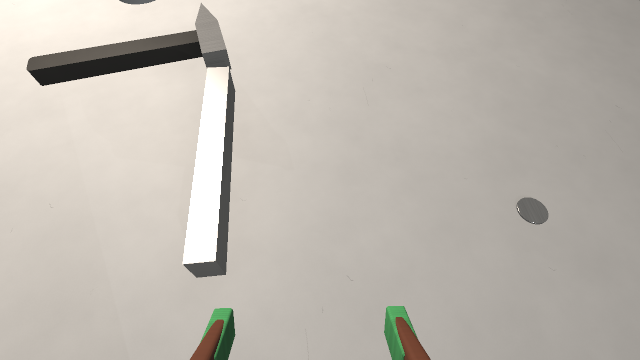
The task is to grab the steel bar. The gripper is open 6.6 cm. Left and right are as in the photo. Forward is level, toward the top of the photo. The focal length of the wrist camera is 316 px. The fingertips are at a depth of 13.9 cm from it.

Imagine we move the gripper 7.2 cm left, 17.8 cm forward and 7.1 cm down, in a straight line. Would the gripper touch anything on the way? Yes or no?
Yes

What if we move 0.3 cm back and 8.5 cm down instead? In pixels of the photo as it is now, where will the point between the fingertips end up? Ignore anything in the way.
[310, 347]

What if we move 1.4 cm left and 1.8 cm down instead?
[281, 327]

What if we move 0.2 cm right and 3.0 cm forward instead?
[315, 255]
